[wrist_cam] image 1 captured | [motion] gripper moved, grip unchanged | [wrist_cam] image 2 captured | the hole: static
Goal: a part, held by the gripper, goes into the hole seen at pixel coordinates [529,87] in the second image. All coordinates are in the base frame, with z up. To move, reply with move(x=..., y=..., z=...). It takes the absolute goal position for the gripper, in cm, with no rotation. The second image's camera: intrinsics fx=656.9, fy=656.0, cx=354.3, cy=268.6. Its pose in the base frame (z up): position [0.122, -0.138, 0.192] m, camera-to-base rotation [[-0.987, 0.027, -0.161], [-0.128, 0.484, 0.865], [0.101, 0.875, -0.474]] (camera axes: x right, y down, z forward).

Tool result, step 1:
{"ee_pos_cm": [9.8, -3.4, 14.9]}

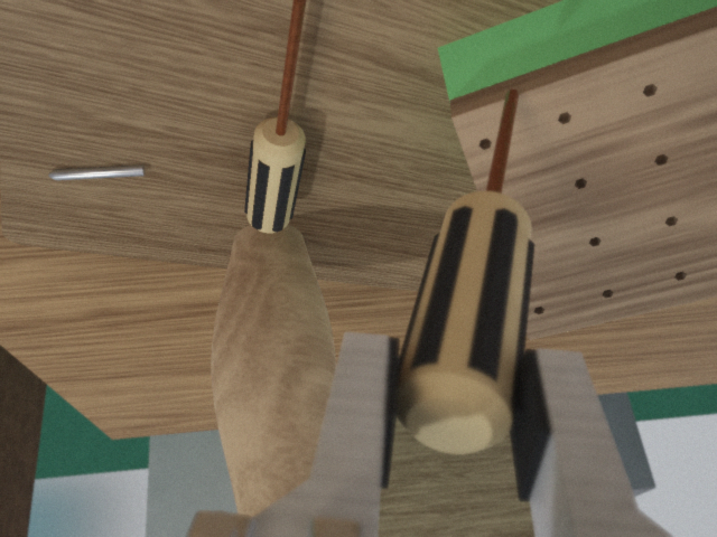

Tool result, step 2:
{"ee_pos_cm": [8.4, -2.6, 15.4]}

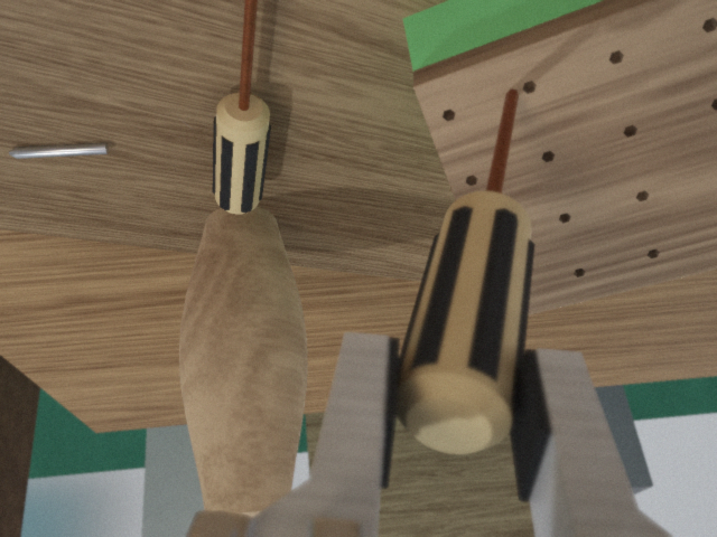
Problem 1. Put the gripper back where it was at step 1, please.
move(x=9.8, y=-3.4, z=14.9)
